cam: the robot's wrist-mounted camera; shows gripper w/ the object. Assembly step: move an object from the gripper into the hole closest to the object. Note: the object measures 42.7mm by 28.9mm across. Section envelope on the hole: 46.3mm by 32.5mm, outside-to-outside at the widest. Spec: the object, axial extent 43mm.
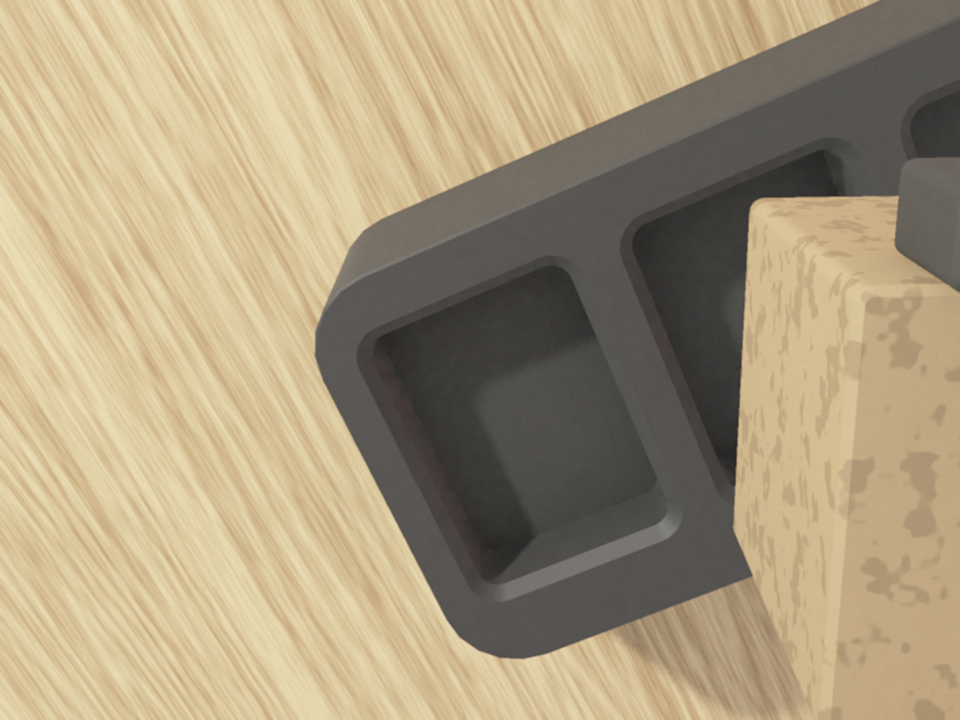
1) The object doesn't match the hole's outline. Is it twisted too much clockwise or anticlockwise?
clockwise
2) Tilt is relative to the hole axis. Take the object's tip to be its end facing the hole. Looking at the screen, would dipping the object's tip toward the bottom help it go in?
No
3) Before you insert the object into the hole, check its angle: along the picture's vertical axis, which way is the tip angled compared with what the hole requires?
Down
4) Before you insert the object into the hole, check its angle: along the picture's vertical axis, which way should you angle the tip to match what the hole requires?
Up
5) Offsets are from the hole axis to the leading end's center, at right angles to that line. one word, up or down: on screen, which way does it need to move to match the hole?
down
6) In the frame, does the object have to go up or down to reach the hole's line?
It has to go down in the frame.
